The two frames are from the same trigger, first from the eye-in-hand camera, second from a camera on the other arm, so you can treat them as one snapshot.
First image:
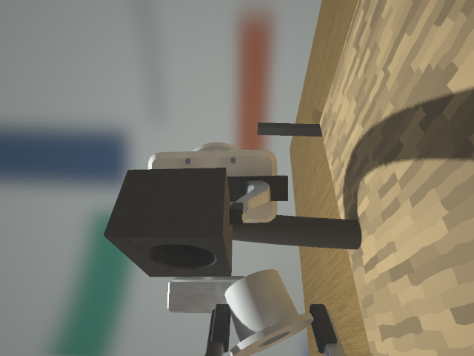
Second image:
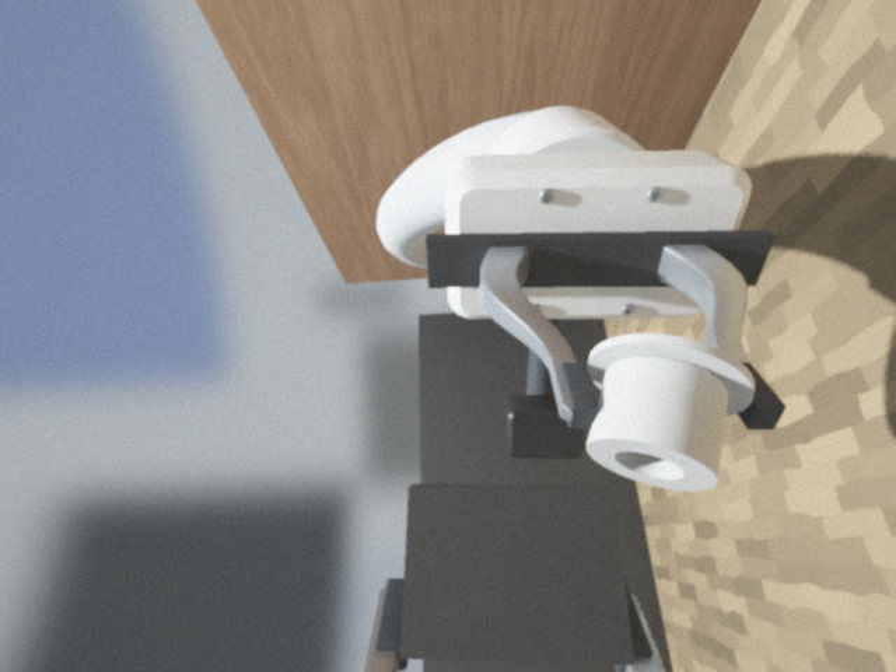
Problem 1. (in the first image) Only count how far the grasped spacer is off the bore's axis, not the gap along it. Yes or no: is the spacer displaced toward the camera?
No

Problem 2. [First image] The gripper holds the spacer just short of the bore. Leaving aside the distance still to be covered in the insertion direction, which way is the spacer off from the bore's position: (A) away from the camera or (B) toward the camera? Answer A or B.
A

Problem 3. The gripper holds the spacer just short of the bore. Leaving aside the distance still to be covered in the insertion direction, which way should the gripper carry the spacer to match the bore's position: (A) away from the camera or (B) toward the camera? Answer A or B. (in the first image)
B

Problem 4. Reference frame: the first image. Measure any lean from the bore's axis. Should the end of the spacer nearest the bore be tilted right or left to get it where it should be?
right

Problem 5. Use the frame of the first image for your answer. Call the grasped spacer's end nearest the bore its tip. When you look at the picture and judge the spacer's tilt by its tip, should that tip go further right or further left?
The tip should go further right.

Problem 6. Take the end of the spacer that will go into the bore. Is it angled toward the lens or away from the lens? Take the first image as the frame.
Away from the lens

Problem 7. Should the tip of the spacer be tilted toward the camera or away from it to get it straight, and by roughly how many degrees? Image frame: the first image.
Toward the camera, 6.7°

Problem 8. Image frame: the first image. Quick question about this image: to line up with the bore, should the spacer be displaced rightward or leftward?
It should be displaced leftward.

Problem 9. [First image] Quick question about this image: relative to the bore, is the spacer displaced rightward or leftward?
It's displaced rightward.
